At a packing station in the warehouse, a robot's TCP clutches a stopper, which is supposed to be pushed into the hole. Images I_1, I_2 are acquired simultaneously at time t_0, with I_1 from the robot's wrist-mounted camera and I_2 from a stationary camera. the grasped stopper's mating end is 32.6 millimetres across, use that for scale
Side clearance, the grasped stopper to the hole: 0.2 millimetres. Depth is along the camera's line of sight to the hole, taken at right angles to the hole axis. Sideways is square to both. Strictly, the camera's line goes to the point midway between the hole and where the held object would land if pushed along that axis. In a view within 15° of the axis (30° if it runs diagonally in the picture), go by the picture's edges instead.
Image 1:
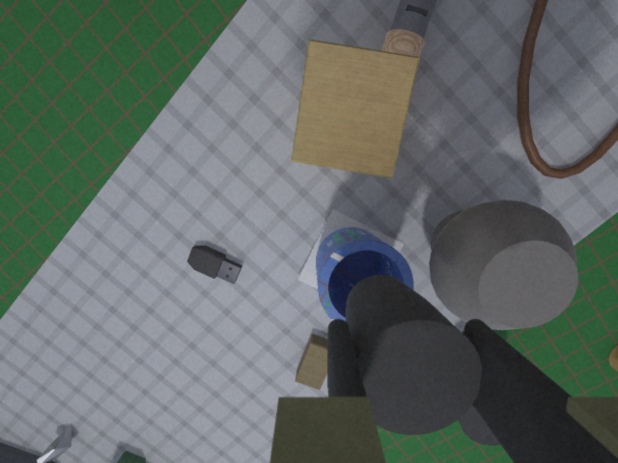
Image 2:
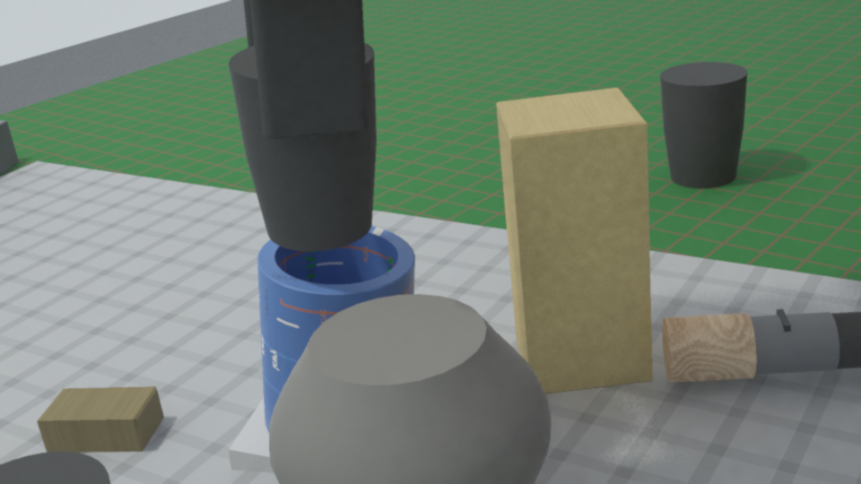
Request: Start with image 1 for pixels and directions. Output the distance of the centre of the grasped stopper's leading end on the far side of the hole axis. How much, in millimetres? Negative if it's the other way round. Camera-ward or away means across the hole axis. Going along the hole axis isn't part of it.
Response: +6
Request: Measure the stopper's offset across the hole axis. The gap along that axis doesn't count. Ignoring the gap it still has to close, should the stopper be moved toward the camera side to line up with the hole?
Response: Yes
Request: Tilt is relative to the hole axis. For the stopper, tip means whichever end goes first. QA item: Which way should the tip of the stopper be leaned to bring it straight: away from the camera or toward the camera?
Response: The tip should be leaned 4° away from the camera.
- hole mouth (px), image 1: (366, 287)
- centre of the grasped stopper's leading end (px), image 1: (379, 306)
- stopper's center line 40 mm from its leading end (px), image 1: (410, 367)
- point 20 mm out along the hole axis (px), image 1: (375, 303)
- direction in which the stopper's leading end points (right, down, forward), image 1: [0.00, -0.20, 0.98]
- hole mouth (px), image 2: (336, 255)
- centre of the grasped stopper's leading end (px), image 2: (320, 226)
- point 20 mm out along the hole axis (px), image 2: (336, 186)
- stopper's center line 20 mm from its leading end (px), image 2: (312, 155)
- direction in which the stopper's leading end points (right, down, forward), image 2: [0.05, 0.89, 0.46]
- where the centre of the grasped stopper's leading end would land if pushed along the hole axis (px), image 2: (320, 262)
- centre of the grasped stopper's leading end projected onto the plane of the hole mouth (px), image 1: (374, 298)
